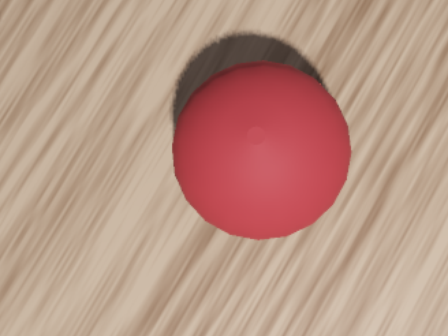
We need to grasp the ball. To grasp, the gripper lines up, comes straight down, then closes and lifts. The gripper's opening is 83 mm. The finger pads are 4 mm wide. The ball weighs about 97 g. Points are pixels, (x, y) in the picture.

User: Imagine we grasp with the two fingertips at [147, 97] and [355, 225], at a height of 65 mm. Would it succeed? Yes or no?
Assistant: No
